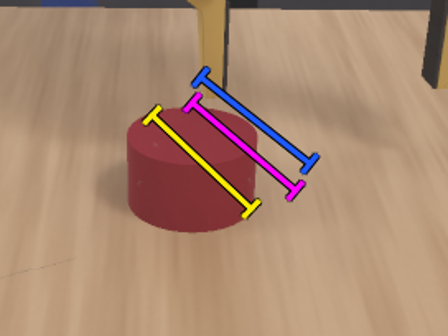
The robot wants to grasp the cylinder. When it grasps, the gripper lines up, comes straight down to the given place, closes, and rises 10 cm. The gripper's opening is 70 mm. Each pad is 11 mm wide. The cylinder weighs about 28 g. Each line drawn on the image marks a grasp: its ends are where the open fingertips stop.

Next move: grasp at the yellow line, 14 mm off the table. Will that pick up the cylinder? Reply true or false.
true
